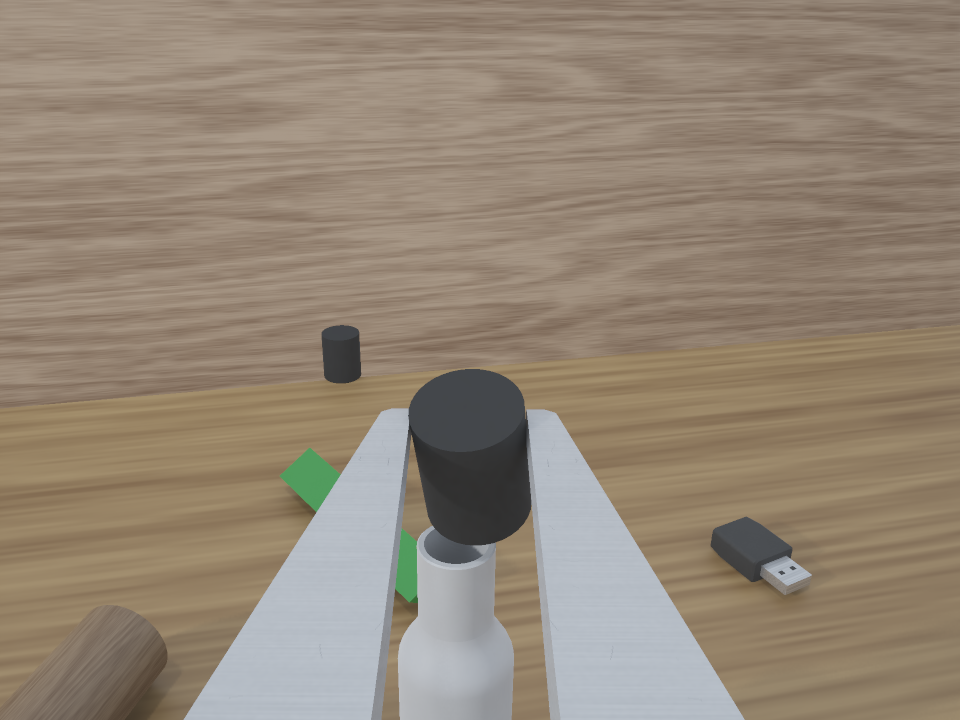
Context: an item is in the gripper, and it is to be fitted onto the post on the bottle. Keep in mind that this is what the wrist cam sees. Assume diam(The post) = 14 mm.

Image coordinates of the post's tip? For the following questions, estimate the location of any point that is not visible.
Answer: [456, 543]
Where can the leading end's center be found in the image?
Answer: [479, 503]
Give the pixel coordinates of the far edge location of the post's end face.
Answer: [457, 519]
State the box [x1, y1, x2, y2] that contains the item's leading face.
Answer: [427, 463, 531, 546]
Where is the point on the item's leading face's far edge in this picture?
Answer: [477, 463]
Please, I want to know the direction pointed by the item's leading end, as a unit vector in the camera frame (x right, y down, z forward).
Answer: [0.09, 0.74, 0.66]
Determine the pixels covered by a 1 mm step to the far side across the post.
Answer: 3.5
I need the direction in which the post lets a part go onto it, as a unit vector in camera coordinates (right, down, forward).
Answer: [-0.01, 0.90, 0.44]
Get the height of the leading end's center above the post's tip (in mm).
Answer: 6.8 mm
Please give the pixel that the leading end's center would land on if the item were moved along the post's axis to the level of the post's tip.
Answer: [478, 534]
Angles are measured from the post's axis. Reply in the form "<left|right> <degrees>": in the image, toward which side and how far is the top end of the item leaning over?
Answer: left 5.8
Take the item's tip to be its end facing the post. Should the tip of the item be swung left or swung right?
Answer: It should be swung left.
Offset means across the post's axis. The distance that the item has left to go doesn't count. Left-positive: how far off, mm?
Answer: -4.0 mm
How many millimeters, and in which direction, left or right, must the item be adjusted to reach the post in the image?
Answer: 4.0 mm, left
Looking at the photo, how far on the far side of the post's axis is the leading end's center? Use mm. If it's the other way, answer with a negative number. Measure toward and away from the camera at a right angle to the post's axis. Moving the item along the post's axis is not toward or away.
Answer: 2.5
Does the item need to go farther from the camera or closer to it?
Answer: Closer to the camera, by 2.5 mm.
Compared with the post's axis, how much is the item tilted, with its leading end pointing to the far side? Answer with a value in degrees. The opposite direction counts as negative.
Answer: 15.9
